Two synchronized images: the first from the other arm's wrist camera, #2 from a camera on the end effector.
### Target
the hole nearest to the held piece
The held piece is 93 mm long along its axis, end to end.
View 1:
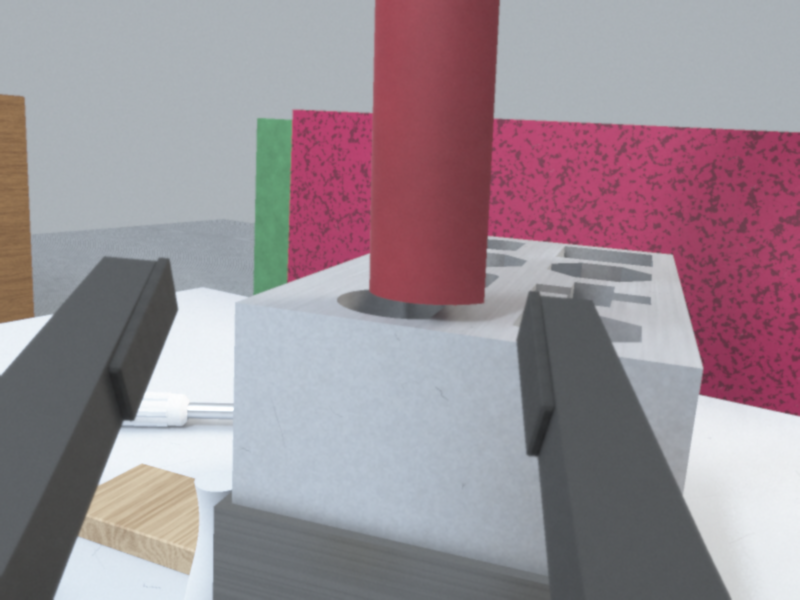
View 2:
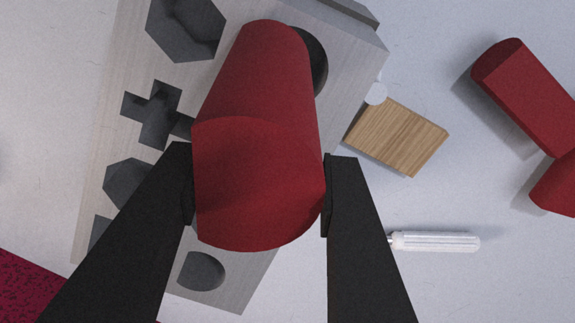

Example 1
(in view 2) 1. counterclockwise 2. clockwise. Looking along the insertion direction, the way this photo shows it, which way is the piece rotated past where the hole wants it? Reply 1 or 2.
1

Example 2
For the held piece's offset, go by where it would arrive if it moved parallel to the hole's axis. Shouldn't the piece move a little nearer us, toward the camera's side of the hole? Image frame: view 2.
No

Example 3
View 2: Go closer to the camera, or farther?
Farther.

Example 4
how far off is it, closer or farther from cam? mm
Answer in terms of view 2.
closer, 1 mm

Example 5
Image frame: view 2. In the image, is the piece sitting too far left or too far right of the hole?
Left

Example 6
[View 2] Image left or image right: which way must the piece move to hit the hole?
Image right

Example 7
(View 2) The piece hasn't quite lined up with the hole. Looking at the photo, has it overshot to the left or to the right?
It has overshot to the left.

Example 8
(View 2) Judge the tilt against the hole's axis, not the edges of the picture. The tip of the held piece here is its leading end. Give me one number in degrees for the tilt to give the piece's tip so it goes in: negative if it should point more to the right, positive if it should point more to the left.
-2°

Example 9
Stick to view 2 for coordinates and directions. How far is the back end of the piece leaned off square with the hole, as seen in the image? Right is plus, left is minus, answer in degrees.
2°

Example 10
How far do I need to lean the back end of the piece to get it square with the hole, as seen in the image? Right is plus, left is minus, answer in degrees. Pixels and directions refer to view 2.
-2°
